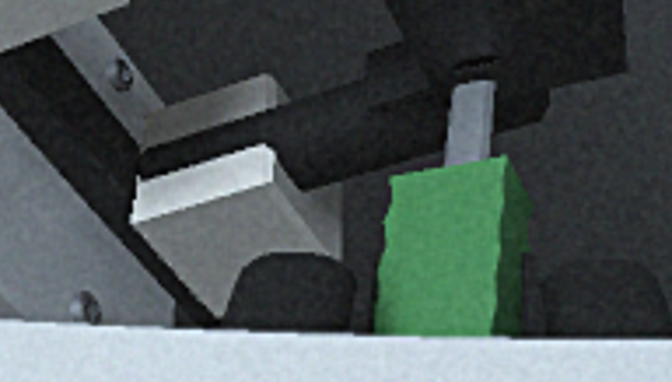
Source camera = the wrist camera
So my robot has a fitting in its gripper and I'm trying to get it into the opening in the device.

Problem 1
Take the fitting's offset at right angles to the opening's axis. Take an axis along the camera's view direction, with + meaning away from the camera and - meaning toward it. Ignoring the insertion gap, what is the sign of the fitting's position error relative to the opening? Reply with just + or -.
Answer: +
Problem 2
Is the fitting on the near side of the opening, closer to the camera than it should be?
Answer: No
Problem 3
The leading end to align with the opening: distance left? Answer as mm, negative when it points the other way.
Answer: 0
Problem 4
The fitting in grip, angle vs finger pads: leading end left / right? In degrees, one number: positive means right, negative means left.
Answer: +4
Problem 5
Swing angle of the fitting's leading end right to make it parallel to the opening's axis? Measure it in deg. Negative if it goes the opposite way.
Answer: -3
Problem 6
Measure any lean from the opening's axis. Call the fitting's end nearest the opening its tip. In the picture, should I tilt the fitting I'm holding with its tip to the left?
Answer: Yes
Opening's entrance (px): (475, 62)
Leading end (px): (472, 84)
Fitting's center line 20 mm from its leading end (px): (458, 235)
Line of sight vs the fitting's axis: 48°
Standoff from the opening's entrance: 2 mm
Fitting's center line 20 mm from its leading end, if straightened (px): (468, 234)
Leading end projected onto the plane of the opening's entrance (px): (473, 72)
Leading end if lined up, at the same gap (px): (475, 74)
